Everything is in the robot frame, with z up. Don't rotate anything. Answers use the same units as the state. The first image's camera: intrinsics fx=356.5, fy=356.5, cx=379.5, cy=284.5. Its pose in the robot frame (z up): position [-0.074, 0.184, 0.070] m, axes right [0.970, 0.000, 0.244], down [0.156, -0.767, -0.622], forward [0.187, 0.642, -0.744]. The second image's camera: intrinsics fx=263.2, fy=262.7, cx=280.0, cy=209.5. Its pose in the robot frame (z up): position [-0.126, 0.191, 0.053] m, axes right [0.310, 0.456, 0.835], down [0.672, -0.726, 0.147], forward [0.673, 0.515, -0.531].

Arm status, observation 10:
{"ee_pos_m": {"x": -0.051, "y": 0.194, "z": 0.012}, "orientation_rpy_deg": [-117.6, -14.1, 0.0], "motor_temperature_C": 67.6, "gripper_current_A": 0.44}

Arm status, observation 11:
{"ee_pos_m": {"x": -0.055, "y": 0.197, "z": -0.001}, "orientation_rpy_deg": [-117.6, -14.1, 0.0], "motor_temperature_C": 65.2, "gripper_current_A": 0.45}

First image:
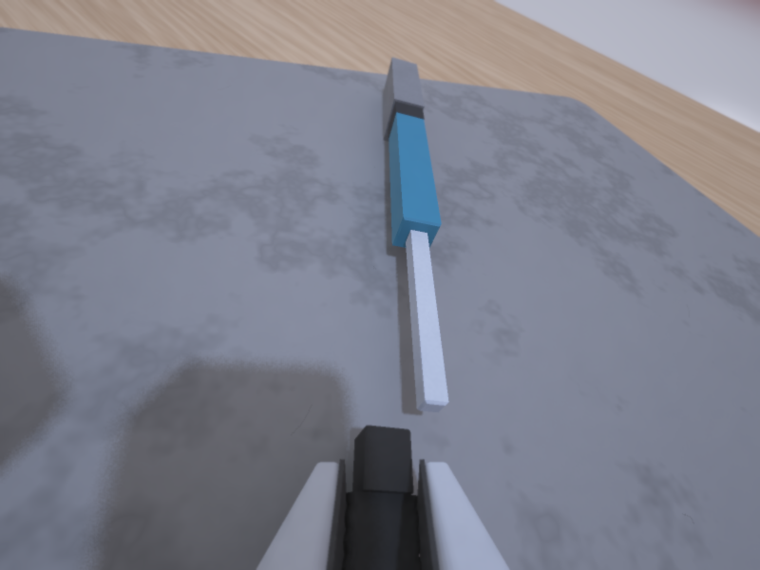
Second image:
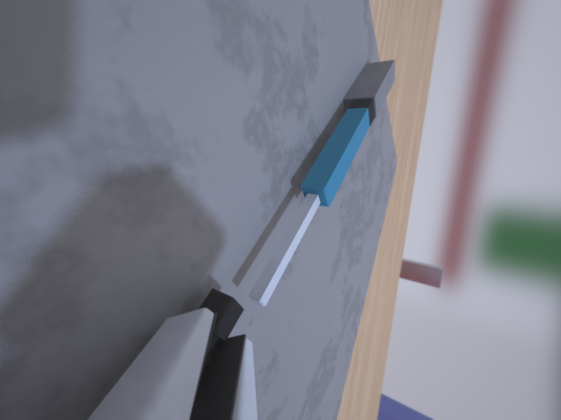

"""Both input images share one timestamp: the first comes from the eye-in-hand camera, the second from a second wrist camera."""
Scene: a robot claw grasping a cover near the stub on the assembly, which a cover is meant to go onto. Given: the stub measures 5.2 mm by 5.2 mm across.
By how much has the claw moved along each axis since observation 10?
{"x": -0.004, "y": 0.003, "z": -0.013}
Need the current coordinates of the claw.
{"x": -0.055, "y": 0.197, "z": -0.001}
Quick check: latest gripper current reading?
0.45 A
